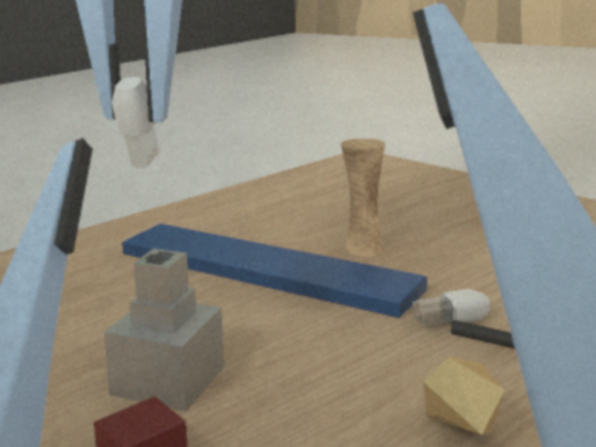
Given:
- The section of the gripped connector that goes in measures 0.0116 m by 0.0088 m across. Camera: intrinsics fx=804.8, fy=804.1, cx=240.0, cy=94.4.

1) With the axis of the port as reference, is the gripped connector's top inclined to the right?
no
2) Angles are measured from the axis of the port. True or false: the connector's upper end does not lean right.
true
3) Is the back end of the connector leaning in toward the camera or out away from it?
toward
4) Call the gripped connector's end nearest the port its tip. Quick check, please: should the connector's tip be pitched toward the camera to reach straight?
Yes
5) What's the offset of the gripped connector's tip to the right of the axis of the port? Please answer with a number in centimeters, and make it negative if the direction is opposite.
-0.32
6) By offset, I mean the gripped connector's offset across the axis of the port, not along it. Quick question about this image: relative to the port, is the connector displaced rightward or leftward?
It's displaced leftward.
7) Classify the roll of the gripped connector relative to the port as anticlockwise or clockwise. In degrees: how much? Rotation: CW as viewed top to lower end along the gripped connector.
0°
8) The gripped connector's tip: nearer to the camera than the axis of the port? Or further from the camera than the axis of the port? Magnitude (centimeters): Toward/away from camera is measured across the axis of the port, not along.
further, 0.15 cm
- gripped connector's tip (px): (146, 159)
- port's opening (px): (160, 258)
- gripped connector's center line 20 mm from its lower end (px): (136, 115)
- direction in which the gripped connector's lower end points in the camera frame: [0.14, 0.87, 0.47]
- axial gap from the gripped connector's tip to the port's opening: 4.05 cm
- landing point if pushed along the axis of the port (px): (152, 257)
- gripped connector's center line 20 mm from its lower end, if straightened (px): (142, 109)
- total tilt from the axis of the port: 18°
